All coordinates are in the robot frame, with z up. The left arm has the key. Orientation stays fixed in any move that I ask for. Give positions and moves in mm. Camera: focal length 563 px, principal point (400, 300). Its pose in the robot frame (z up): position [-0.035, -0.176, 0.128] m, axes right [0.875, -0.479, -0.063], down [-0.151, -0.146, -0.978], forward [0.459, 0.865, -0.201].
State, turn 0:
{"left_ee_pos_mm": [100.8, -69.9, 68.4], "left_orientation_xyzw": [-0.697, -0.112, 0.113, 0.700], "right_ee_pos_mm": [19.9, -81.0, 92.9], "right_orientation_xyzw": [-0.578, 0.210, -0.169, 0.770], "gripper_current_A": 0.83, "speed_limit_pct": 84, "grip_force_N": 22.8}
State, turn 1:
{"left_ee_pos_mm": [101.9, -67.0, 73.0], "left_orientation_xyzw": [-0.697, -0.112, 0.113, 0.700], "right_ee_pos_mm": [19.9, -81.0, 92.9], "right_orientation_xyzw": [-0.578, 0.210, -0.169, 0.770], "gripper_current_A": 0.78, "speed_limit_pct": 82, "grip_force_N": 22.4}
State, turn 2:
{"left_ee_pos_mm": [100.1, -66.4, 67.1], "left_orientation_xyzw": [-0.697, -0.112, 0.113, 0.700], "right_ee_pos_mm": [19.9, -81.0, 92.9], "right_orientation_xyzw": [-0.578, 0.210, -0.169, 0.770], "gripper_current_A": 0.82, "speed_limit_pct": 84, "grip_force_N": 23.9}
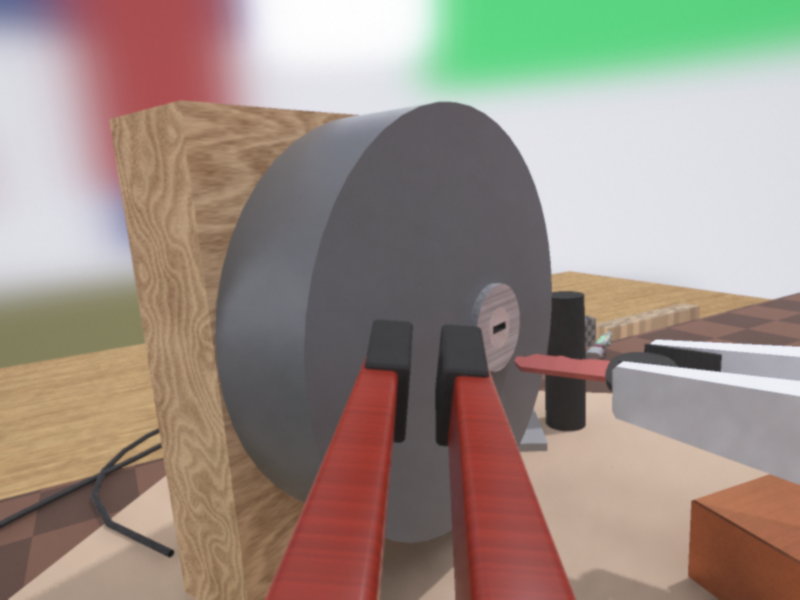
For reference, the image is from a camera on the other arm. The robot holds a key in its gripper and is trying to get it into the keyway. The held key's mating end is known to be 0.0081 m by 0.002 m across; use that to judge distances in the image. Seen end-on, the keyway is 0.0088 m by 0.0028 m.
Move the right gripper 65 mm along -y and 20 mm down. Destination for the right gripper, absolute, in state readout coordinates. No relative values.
[19.9, -146.0, 72.9]
